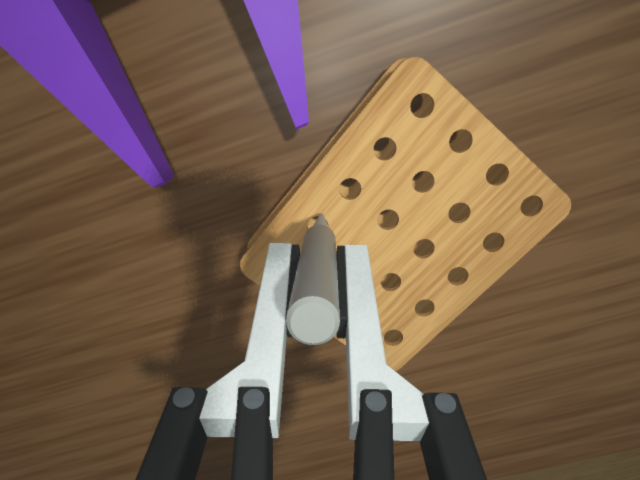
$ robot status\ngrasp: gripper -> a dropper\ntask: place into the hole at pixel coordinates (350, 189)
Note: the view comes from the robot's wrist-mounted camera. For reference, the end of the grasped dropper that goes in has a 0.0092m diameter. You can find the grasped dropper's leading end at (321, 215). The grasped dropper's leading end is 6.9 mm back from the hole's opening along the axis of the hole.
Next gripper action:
Swing the dropper's tail end 7° further from the camera, pivoting on its tip. Shift the dropper 14.0 mm to the right and 8.8 mm nearer to the camera. Then slide it straight in.

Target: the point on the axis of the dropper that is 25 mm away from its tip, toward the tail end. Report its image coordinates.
(320, 228)

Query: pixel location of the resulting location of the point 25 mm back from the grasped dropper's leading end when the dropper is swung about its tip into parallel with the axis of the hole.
(321, 235)

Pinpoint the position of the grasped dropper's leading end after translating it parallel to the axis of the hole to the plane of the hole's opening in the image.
(321, 210)
